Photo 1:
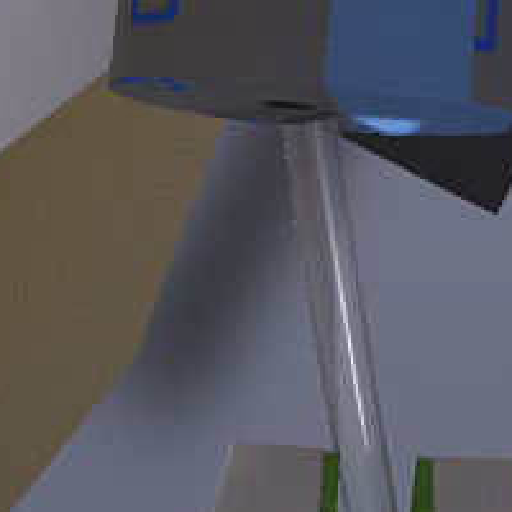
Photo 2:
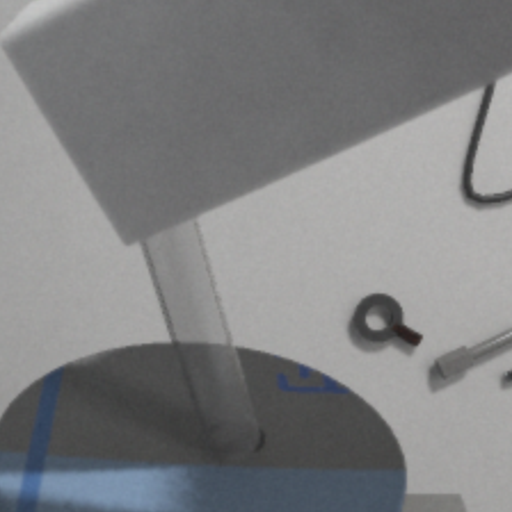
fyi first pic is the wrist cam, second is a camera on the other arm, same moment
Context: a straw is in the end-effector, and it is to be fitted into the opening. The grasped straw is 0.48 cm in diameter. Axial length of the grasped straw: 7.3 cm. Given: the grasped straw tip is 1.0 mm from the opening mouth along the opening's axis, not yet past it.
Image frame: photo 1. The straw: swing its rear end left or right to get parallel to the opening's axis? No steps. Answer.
Left
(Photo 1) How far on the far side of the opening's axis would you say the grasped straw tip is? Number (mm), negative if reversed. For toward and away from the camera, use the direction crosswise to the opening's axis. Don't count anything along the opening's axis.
0
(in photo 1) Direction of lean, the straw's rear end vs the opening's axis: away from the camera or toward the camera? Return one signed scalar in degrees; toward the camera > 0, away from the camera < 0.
-15
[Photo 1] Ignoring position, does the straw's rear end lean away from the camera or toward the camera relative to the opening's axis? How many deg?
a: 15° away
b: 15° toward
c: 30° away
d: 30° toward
a
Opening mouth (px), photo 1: (289, 105)
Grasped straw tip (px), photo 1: (308, 118)
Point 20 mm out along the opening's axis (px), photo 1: (270, 336)
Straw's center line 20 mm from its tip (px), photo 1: (341, 334)
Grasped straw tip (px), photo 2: (233, 440)
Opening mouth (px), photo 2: (235, 437)
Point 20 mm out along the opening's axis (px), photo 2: (254, 245)
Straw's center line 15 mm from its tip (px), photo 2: (196, 321)
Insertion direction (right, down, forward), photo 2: [-0.07, 0.95, 0.30]
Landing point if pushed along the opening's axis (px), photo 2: (232, 448)
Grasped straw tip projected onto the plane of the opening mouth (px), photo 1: (309, 107)
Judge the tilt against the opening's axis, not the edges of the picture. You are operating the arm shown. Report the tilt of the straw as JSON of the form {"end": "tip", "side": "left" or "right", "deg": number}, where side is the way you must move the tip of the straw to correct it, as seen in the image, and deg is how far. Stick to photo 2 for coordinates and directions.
{"end": "tip", "side": "left", "deg": 15}
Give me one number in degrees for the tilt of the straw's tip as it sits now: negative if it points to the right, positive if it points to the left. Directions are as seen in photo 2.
-15°
